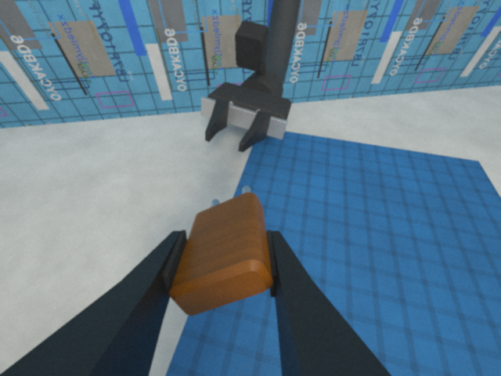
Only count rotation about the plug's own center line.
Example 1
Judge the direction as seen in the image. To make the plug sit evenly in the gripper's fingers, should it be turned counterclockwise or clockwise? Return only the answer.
clockwise
